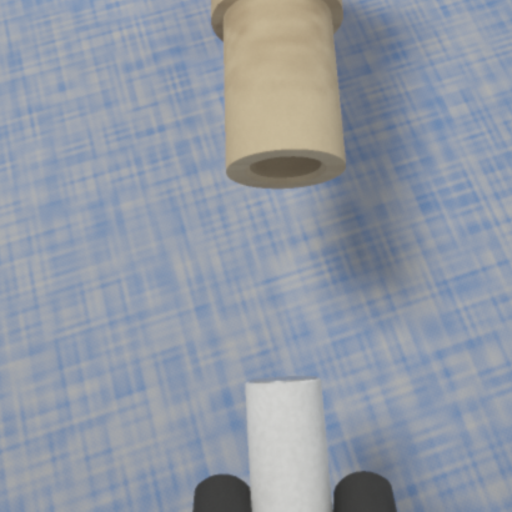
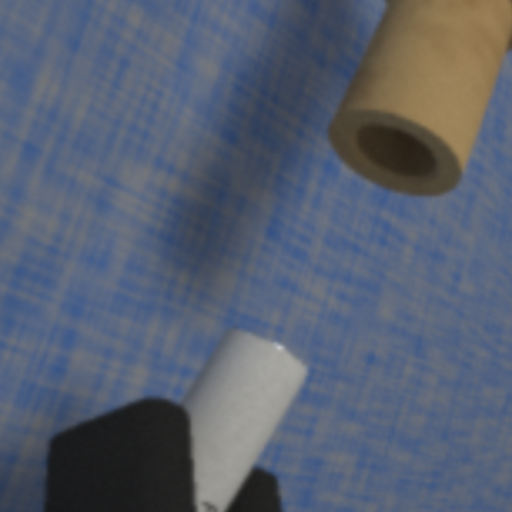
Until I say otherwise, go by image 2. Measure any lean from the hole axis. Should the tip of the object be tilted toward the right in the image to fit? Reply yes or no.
no
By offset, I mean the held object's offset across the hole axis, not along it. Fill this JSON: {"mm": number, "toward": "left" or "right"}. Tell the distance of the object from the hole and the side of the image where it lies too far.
{"mm": 3.2, "toward": "left"}
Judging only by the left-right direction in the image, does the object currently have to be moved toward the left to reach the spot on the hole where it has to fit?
No
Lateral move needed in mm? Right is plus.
3.2 mm
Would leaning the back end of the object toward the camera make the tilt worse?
No
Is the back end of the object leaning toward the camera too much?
No
